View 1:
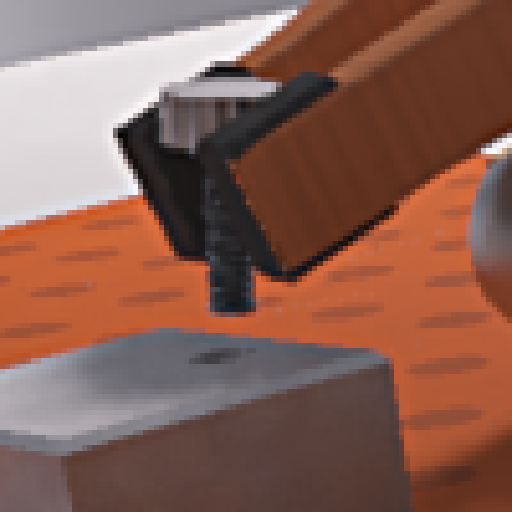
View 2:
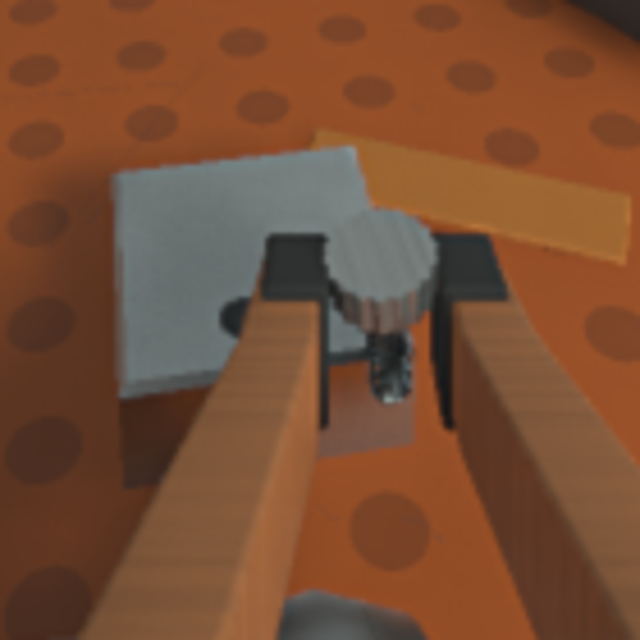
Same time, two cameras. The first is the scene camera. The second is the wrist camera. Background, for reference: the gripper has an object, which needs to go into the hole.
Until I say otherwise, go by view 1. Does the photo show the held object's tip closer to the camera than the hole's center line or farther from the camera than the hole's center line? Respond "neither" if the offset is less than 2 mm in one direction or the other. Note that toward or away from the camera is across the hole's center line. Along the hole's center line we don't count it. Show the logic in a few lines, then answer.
View 1: lower end at (232, 312), hole at (223, 355)
View 2: lower end at (390, 385), hole at (243, 317)
Let g be the gap along the axis, d the offset away from view 1's camera, and s the offset to the right in view 1
s ≈ 1.9 mm
In view 1 it looks 4.8 mm out along the axis: 0.98 g + 0.18 d = 4.8
In view 2 it looks 19.9 mm across the axis (right is positive): 0.88 d - 0.48 s = 19.9
Solving: g = 0.6 mm, d = 23.6 mm
So: farther
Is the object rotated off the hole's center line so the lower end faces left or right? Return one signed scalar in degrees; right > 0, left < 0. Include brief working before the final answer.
Lower end at (232, 312)
20 mm back along its center line: (224, 137)
If it were straight, that would be at (204, 137)
The difference has a component of 19.9 px right
At about 8.72 px/mm, that's 19.9 / 8.72 = 2.3 mm
Its rear end leans asin(2.3 / 20) = 7° that way, so its lower end points left
So: -7
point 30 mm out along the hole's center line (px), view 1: (177, 77)
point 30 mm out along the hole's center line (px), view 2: (241, 149)
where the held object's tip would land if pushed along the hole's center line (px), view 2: (390, 388)
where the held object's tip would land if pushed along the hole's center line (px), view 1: (233, 316)
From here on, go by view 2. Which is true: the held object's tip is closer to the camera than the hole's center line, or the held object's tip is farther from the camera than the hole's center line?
closer
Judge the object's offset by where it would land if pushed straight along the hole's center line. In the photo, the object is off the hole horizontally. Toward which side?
The right side
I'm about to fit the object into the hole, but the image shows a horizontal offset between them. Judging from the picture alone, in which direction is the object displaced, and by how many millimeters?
Right, 20.8 mm.
